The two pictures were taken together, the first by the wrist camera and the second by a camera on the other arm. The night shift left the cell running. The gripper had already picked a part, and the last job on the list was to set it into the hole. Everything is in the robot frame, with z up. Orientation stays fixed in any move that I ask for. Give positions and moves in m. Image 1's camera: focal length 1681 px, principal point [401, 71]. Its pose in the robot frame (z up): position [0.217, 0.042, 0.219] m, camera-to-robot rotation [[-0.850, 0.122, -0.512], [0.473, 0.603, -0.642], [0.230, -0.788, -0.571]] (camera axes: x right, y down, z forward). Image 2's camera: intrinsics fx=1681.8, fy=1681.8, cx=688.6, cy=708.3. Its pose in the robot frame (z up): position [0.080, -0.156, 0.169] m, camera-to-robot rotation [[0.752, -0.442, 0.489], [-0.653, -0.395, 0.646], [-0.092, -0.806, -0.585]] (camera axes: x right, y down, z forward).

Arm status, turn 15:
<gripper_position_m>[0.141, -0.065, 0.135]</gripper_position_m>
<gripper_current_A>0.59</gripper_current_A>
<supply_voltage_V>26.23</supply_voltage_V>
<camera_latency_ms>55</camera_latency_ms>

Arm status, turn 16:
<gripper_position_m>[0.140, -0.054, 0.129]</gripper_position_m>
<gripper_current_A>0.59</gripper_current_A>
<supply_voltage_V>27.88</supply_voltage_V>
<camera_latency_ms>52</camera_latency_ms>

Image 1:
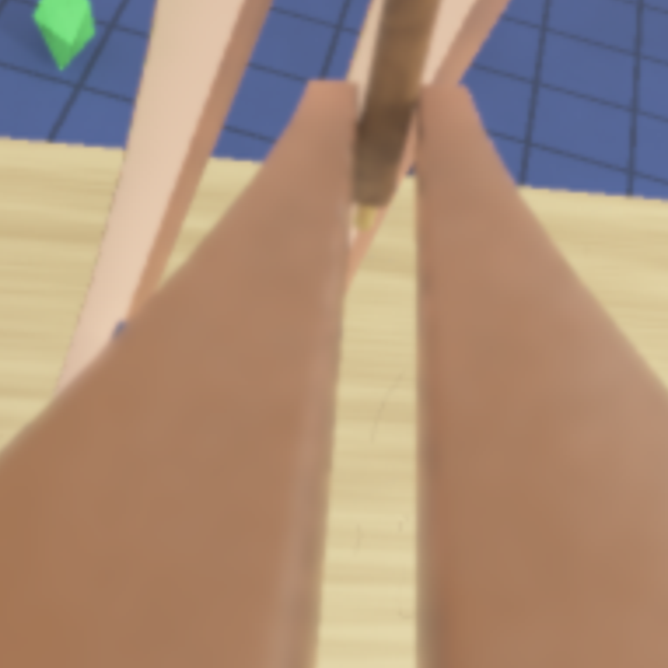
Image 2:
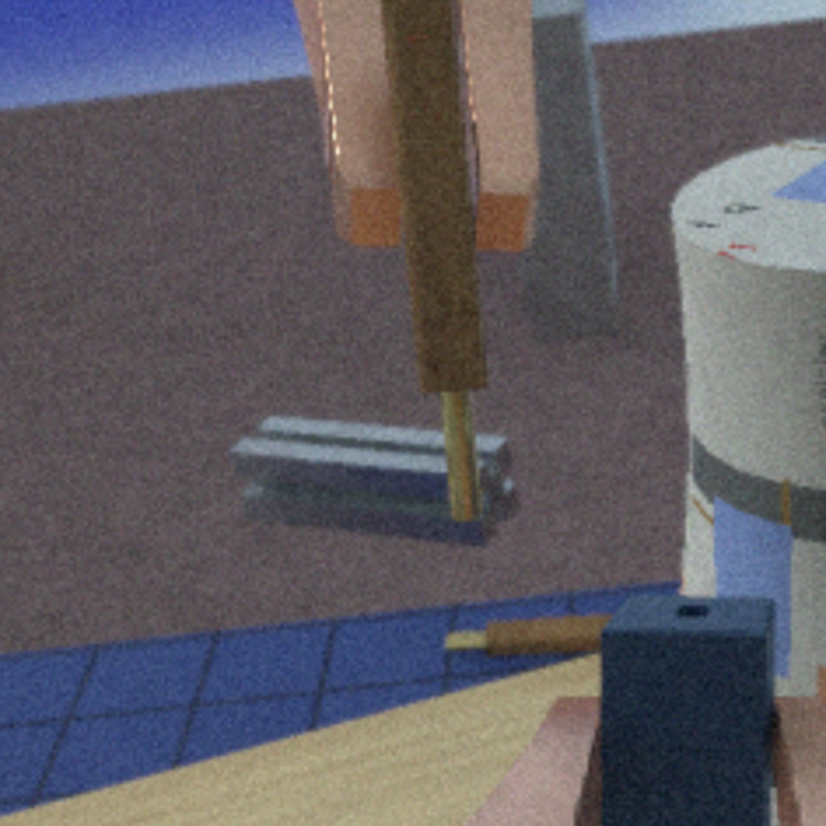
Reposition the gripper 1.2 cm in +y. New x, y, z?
[0.140, -0.042, 0.129]

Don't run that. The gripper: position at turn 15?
[0.141, -0.065, 0.135]
